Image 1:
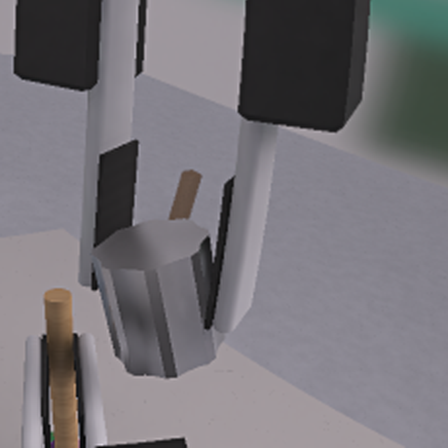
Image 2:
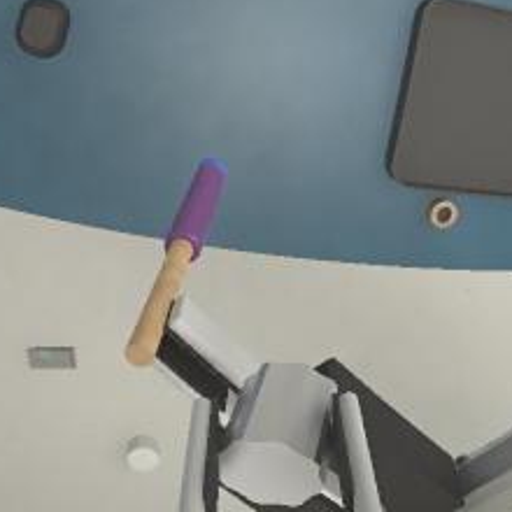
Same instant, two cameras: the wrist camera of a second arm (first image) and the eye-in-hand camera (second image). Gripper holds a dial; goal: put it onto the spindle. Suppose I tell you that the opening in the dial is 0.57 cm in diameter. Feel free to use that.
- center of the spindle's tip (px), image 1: [57, 295]
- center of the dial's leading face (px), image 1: [170, 346]
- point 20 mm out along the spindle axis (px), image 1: [52, 203]
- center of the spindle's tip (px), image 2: [138, 356]
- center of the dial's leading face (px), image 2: [292, 395]
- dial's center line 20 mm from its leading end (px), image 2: [268, 474]
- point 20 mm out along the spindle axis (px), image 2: [110, 424]
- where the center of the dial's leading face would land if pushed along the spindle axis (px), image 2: [292, 389]
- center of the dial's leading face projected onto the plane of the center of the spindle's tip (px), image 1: [169, 354]
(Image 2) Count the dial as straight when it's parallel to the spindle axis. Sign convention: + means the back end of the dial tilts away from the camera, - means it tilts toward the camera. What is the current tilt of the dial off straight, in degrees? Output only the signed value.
+6
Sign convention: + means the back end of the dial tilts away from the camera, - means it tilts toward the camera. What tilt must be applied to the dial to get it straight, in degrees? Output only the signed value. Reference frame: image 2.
-6
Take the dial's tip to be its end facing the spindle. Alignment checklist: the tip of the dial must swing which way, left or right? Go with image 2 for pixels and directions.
left
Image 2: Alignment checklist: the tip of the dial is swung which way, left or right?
right
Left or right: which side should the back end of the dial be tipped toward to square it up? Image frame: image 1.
Right
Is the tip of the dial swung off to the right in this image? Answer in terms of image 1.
Yes.
